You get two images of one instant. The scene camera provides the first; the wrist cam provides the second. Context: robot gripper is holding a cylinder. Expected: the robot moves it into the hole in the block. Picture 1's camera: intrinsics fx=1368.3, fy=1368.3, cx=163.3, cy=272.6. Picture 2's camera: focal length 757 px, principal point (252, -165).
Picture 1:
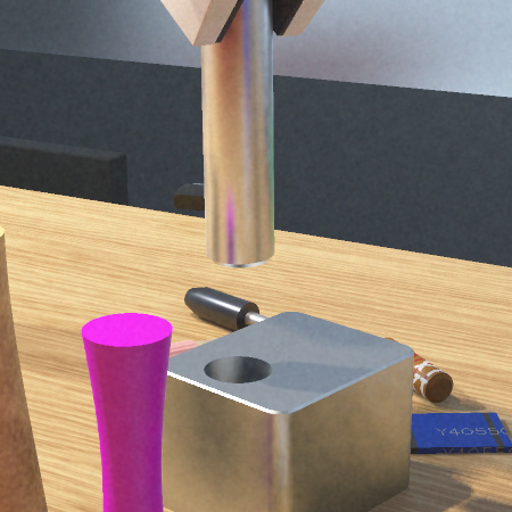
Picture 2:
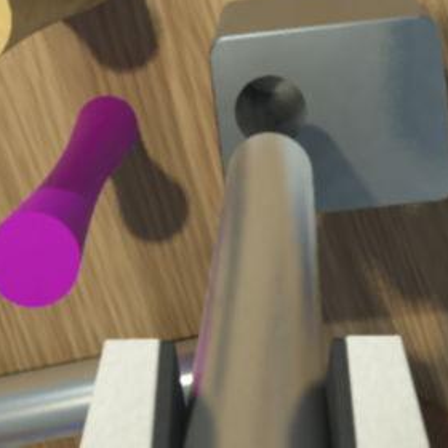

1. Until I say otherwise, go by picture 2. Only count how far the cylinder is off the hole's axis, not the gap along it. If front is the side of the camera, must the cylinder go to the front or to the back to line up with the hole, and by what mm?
To the front, 0.9 mm.
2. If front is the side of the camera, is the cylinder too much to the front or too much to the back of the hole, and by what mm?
Too much to the back, 0.9 mm.
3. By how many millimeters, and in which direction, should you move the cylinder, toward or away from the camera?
0.9 mm toward the camera
